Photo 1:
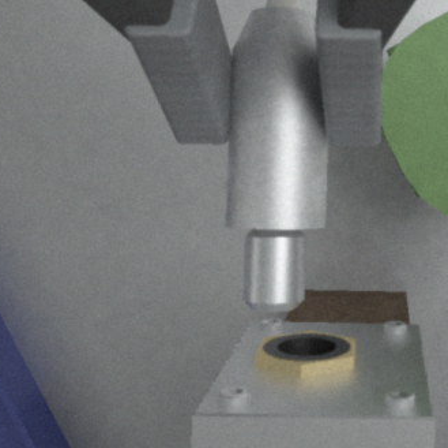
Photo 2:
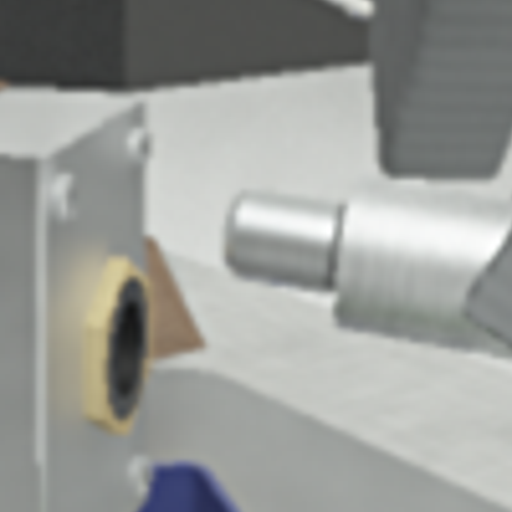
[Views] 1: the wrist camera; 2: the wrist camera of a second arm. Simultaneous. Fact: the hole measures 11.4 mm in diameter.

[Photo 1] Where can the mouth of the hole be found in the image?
[307, 346]
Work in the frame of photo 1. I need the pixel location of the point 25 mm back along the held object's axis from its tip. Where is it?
[277, 163]
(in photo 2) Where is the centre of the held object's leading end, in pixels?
[229, 230]
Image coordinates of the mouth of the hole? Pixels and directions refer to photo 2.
[128, 348]
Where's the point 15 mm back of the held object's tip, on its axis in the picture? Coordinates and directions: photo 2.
[358, 252]
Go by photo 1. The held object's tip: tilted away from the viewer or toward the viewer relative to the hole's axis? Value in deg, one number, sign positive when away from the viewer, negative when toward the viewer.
-6
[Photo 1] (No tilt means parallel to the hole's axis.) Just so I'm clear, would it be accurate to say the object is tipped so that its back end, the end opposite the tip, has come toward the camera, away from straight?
No
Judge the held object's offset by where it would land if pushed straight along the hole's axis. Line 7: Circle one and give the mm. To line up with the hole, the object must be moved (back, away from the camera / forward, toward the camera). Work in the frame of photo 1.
Back, away from the camera, 13.0 mm
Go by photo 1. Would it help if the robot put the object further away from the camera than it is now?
Yes
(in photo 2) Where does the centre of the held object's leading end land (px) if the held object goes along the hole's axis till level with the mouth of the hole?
[140, 223]
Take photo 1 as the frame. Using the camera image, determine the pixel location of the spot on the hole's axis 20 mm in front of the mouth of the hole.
[309, 241]
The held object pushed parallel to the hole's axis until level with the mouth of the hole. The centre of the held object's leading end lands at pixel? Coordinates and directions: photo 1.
[271, 370]
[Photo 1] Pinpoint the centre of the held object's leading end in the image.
[273, 308]
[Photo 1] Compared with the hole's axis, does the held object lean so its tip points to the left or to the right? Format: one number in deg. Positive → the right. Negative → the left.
0
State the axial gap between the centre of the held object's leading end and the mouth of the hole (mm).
10.7
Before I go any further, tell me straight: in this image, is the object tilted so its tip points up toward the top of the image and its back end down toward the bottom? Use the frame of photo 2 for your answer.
Yes
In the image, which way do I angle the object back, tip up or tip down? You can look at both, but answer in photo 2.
Tip down
